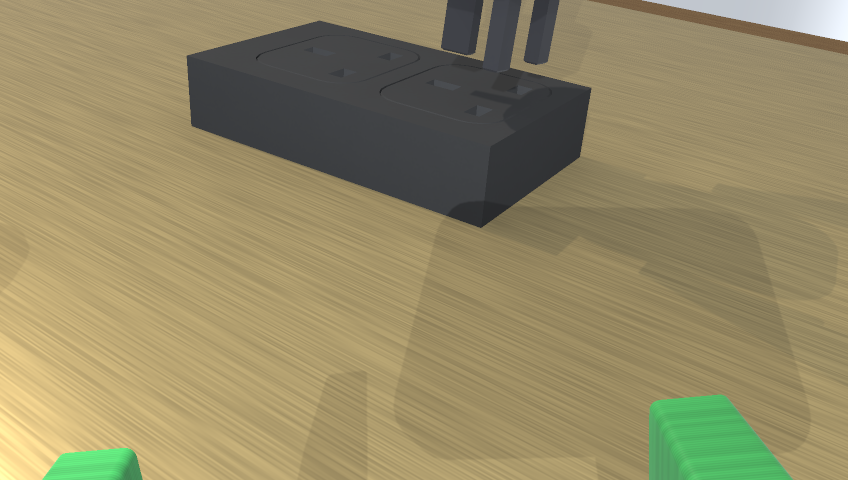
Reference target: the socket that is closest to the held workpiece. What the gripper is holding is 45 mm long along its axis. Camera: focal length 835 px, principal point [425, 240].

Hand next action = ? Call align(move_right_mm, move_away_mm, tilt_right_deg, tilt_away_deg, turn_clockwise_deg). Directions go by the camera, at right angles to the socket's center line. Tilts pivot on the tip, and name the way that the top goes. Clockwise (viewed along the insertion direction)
align(-3.1, 1.7, -3, -6, 0)
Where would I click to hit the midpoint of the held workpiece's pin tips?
[483, 58]
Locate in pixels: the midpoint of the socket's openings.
[467, 91]
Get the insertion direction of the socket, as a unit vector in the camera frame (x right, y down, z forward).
[-0.07, 0.88, 0.48]
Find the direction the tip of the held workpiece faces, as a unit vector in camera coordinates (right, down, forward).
[-0.14, 0.92, 0.38]
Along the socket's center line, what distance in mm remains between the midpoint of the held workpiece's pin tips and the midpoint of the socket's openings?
9.5 mm
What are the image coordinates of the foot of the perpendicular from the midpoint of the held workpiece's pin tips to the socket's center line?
[471, 55]
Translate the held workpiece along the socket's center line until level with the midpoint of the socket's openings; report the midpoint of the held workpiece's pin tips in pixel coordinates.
[479, 94]
